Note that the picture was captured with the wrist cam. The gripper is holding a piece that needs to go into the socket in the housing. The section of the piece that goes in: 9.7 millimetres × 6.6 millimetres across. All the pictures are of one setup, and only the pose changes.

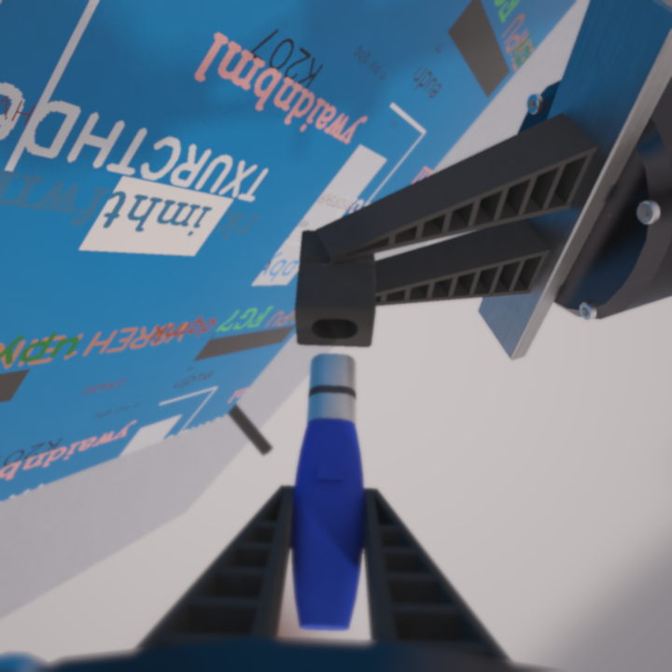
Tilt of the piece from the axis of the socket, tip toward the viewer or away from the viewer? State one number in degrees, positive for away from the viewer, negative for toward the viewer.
0
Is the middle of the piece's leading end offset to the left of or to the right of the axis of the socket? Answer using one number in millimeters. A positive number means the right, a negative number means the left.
0.0
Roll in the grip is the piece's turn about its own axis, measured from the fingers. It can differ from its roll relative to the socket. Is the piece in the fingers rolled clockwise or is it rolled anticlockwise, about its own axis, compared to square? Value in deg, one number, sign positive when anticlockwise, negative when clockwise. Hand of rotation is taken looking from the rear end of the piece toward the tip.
0
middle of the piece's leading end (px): (333, 361)
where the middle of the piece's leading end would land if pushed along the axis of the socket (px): (334, 329)

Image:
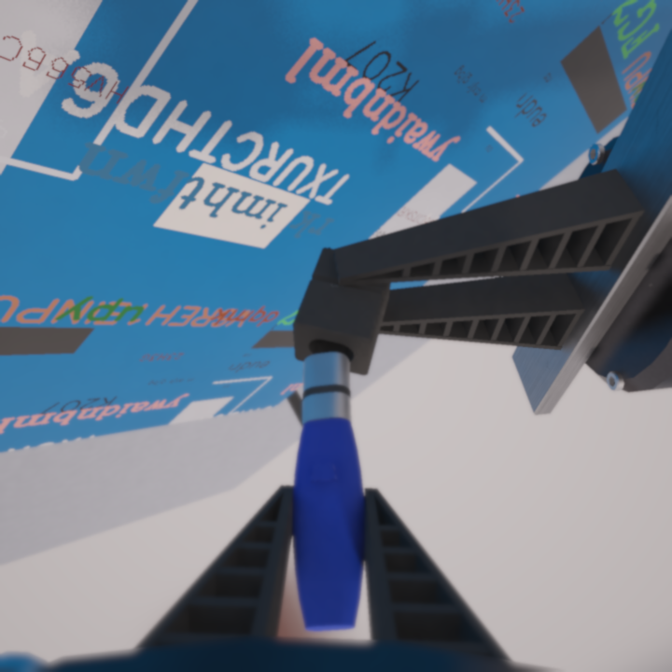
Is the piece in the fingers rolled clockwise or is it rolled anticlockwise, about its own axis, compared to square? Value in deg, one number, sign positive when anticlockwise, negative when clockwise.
12
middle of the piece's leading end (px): (326, 361)
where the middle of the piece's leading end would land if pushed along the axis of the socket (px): (331, 345)

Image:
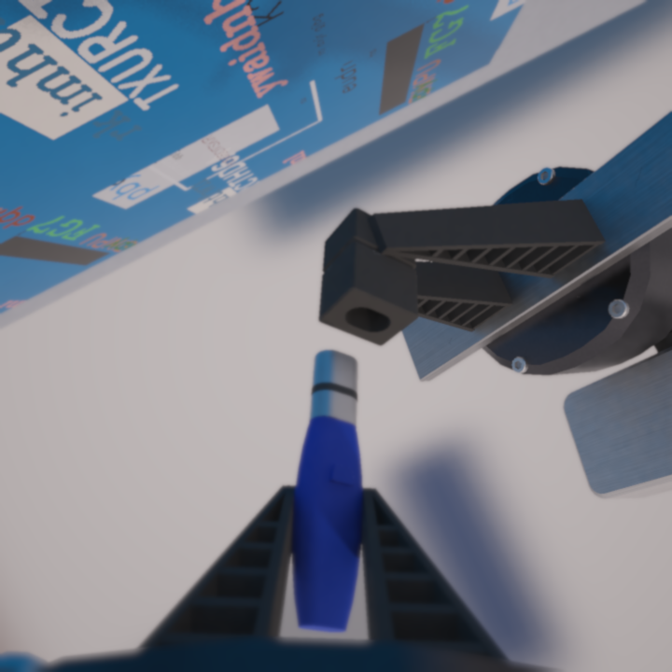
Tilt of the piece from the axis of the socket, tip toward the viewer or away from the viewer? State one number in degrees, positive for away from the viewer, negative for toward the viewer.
0
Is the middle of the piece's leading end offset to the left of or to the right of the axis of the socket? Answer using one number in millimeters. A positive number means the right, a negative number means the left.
-6.3
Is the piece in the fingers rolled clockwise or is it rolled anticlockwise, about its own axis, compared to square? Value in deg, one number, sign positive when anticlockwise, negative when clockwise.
-29
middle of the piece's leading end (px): (336, 359)
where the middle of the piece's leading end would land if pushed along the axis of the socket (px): (338, 326)

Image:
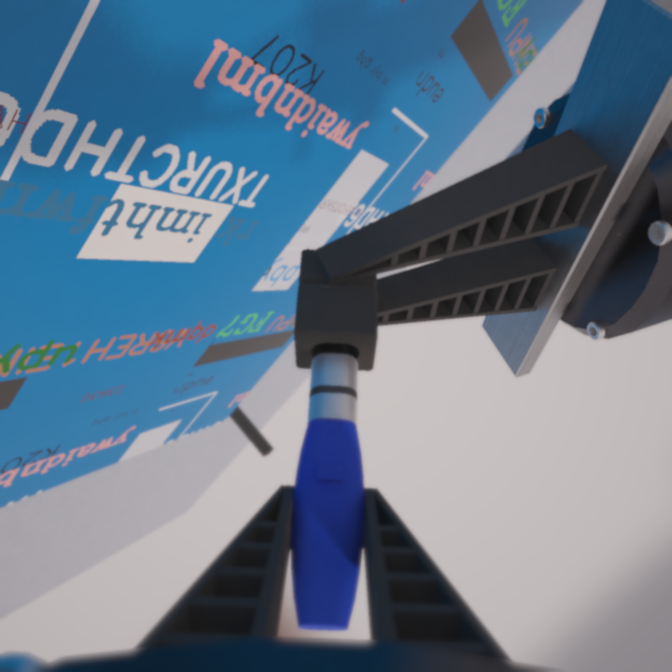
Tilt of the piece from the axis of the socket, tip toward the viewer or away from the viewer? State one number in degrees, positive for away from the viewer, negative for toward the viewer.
0
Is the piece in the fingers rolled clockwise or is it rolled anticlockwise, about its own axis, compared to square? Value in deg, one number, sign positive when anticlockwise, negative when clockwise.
0
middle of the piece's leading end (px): (334, 361)
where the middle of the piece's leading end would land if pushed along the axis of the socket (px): (335, 353)

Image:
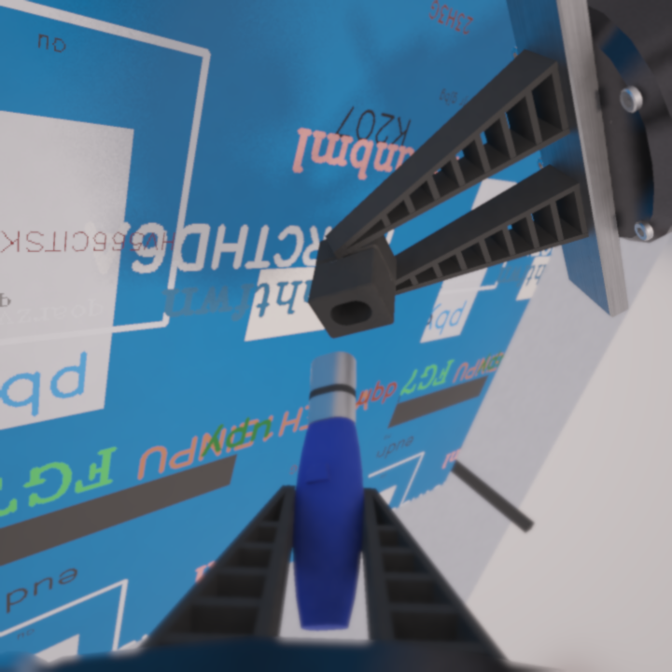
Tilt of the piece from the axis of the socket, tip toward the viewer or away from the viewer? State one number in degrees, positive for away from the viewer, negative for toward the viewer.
-6
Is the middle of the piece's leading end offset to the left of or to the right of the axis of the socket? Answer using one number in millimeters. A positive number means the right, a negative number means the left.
-2.5
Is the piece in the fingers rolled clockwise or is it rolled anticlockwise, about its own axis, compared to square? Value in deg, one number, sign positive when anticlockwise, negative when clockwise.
29
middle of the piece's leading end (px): (333, 361)
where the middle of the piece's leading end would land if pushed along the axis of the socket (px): (342, 299)

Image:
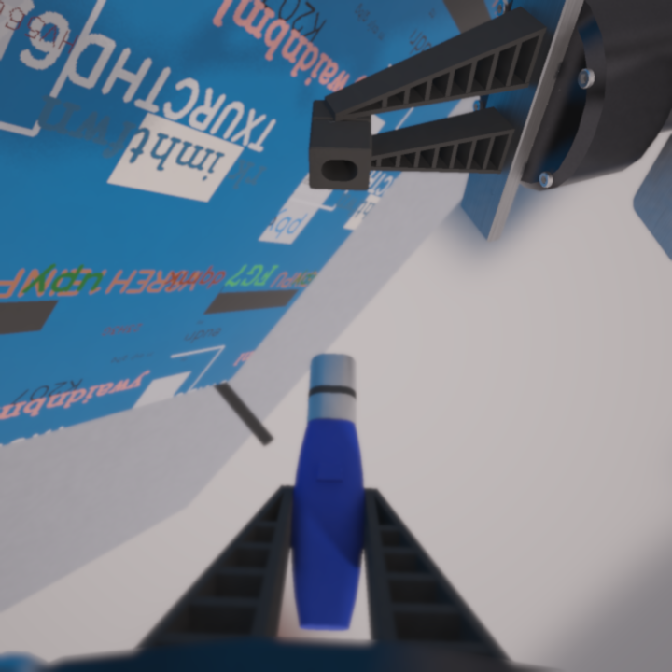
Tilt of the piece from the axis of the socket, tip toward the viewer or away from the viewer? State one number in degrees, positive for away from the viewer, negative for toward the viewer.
0
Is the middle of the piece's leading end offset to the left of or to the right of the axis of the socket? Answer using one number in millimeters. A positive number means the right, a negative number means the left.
0.1
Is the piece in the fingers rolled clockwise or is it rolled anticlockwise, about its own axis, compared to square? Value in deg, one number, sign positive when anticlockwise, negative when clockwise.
0
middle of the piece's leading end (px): (333, 361)
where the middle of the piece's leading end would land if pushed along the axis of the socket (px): (340, 170)

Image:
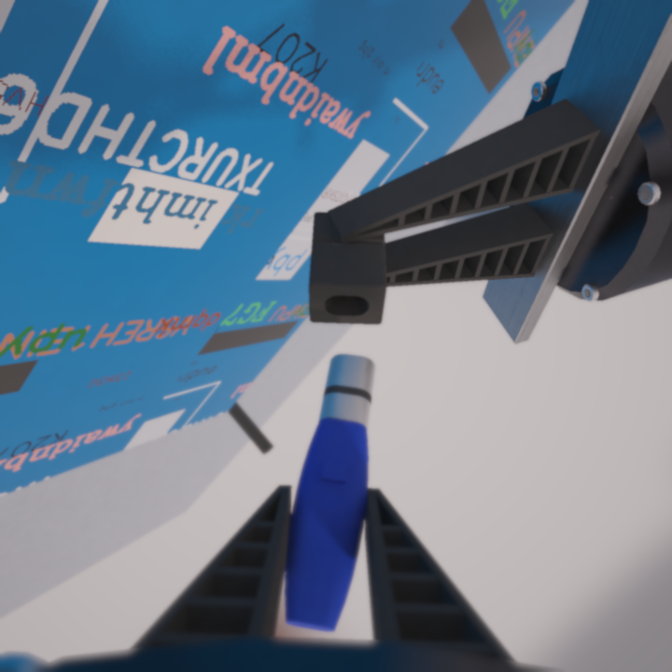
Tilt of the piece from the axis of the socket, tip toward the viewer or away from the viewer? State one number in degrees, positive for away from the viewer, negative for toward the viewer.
0
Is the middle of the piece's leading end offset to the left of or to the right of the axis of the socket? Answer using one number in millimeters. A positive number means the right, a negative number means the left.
1.6
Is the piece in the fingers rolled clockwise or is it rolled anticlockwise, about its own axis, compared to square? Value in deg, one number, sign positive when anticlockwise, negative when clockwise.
0
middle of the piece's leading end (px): (353, 363)
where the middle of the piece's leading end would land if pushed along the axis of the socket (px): (353, 304)

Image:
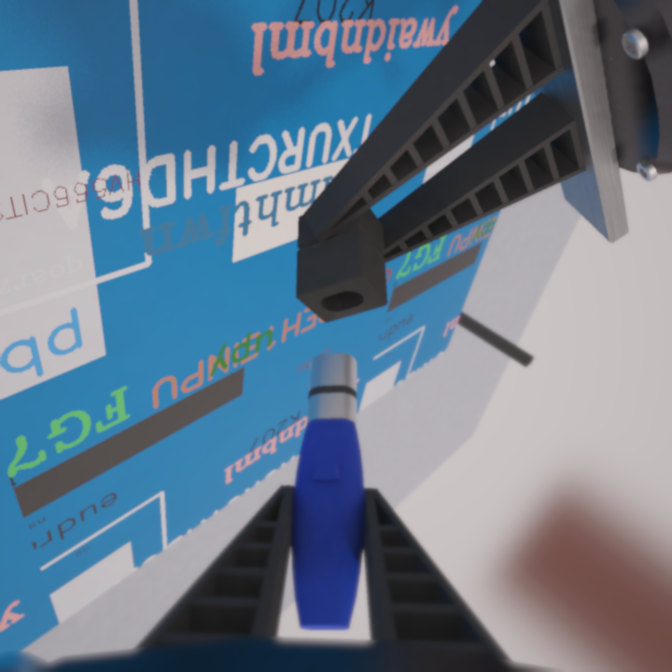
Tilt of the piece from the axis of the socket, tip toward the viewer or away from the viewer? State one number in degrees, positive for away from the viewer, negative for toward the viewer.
8
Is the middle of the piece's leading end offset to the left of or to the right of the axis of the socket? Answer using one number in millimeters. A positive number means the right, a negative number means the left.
-2.1
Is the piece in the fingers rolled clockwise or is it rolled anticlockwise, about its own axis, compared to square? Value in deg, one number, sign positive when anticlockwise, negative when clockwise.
9
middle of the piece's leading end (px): (333, 361)
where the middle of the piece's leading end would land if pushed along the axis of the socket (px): (333, 294)
